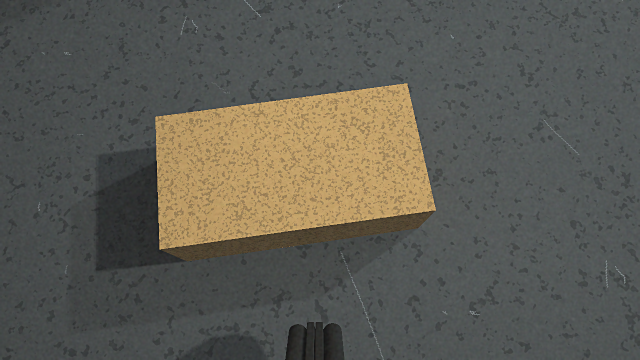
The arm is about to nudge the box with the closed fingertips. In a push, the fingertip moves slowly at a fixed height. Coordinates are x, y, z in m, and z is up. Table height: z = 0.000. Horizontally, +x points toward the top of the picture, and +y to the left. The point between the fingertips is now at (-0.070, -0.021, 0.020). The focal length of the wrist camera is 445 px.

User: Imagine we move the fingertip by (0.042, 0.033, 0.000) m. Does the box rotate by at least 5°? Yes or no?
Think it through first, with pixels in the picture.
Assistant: The push goes from (316, 356) to (212, 216).
In the picture, it goes mostly up.
The center of mass is at (293, 175). Projected to the push's height, it's at (292, 169).
The push's line passes left of the center of mass.
Pushing up, left of the center of mass, turns it clockwise.
Answer: Yes

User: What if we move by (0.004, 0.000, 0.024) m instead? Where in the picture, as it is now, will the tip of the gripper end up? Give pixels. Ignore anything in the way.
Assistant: (314, 347)
